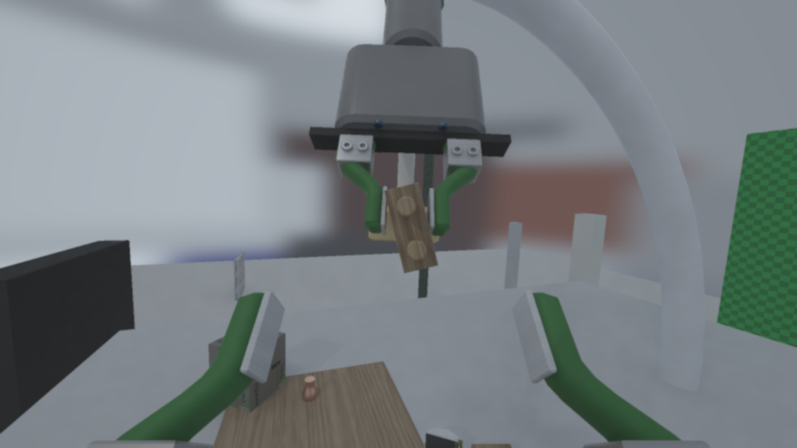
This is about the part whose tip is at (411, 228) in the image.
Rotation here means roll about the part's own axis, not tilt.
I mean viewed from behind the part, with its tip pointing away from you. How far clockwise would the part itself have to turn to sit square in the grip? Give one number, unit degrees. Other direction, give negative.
-16
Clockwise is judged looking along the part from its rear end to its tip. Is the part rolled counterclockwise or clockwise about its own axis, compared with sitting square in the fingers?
clockwise
